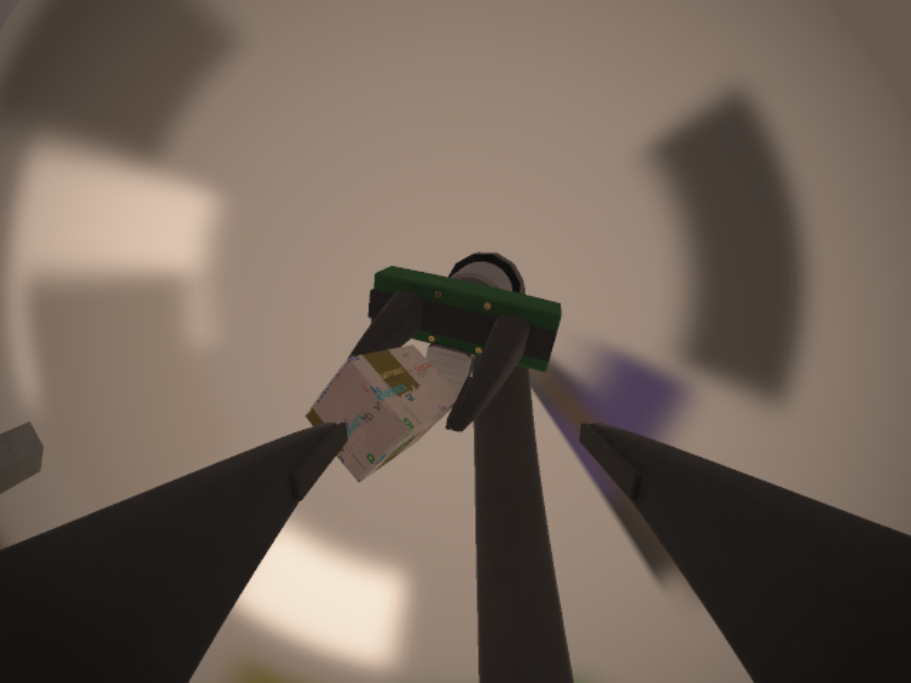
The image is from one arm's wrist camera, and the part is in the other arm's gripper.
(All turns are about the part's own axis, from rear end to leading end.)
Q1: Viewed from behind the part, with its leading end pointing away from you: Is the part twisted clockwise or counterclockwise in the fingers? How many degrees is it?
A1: 31° counterclockwise

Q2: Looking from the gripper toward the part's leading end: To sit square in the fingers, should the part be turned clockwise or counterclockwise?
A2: clockwise

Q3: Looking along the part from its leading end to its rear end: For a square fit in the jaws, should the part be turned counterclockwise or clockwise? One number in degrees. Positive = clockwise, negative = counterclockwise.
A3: -31
